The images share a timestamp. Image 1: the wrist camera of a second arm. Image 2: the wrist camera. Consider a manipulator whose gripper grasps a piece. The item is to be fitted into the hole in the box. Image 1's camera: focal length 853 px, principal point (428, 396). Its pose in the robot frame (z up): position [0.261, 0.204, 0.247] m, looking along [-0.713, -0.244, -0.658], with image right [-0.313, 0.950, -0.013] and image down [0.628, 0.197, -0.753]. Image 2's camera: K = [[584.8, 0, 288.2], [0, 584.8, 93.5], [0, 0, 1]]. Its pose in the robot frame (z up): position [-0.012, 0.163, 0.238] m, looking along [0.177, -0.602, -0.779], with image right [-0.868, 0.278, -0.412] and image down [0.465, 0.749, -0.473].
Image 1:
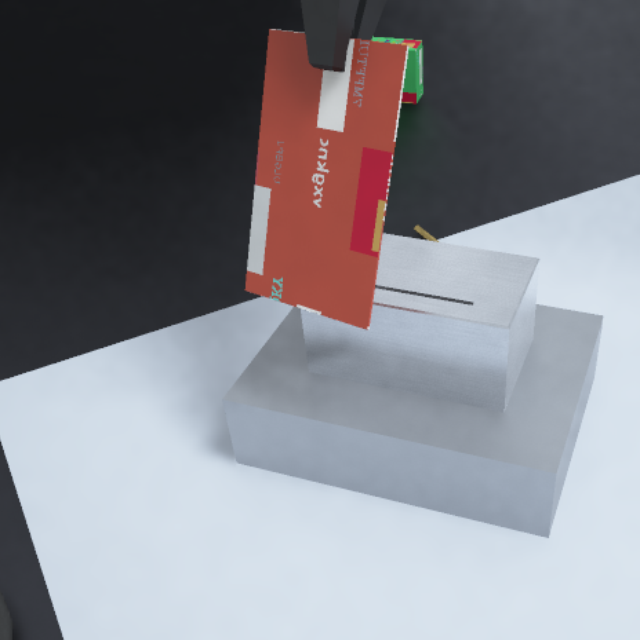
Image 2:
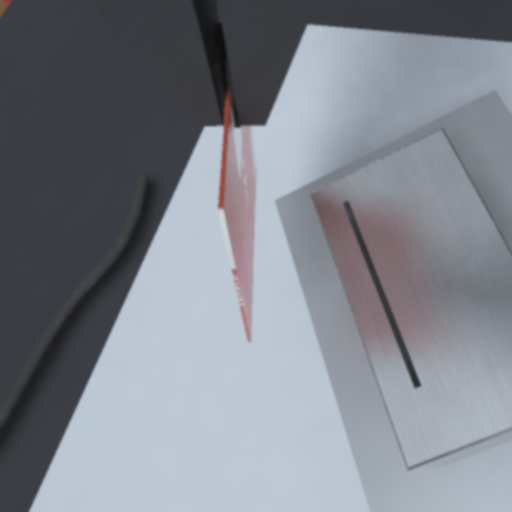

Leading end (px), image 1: (304, 309)
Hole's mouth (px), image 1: (399, 290)
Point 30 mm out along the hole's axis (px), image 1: (396, 216)
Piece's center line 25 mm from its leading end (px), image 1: (312, 235)
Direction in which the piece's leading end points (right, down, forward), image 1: [-0.16, 0.94, 0.31]
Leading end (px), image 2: (252, 250)
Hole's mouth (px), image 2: (378, 285)
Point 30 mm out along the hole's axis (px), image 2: (341, 258)
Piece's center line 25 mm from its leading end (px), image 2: (248, 215)
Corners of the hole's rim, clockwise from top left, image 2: (343, 203), (348, 201), (421, 384), (414, 387)
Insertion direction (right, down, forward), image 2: [0.41, 0.47, 0.78]
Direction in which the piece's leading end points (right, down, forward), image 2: [0.00, 0.59, 0.80]
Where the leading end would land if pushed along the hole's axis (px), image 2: (264, 256)
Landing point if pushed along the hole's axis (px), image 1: (306, 328)

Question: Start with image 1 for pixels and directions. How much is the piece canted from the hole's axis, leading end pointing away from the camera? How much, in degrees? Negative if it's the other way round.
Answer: -22

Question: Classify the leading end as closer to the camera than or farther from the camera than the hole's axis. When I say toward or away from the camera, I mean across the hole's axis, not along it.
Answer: Closer

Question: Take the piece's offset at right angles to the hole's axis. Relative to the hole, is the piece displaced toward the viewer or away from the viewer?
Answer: Toward the viewer

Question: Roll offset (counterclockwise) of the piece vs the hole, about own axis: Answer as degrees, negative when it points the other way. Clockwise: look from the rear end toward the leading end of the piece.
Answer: -16

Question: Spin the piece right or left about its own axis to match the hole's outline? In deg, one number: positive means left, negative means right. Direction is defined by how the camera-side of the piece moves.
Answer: -16

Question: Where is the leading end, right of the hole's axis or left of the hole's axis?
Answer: Left

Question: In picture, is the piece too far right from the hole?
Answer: No

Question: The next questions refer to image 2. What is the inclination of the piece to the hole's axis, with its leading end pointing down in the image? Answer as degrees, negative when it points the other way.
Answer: +5

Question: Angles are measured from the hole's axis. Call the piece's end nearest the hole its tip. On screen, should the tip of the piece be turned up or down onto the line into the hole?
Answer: up
